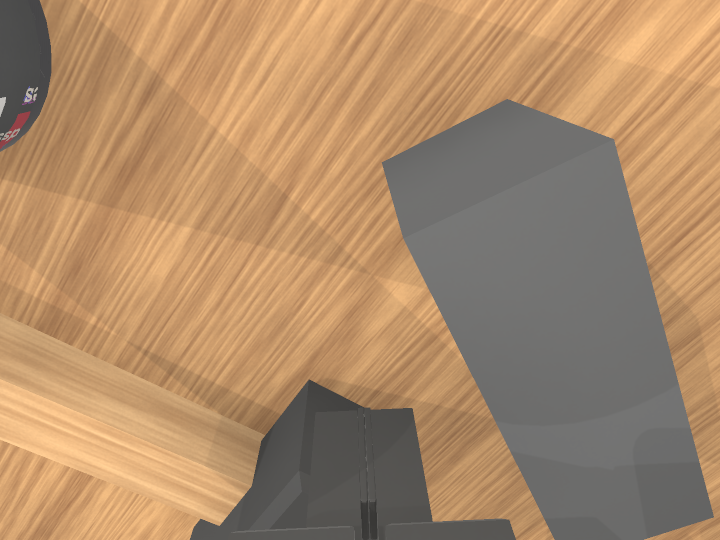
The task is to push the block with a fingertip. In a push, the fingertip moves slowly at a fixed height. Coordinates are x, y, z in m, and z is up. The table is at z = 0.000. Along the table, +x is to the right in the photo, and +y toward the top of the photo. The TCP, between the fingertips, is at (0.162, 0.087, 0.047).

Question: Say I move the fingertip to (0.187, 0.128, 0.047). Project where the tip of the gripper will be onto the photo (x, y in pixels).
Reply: (494, 262)

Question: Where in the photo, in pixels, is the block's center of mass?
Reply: (536, 327)

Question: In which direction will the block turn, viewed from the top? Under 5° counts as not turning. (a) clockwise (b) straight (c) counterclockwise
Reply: a

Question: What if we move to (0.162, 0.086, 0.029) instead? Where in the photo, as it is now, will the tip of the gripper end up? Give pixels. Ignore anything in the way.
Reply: (362, 380)

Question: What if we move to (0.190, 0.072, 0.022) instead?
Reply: (458, 401)

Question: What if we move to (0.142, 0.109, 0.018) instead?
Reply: (285, 281)

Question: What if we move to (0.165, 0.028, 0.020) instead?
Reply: (369, 503)

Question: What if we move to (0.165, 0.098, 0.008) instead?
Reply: (369, 298)
